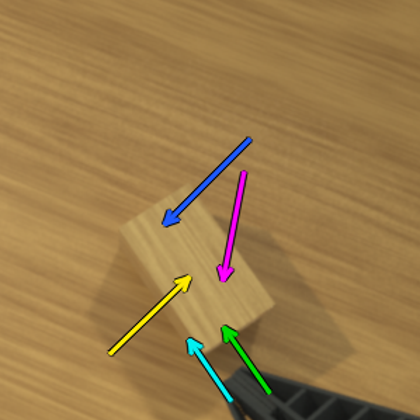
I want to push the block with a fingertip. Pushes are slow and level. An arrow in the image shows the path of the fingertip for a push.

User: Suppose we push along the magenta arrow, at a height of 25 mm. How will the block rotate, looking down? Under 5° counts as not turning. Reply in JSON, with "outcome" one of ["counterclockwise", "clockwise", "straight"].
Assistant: {"outcome": "clockwise"}
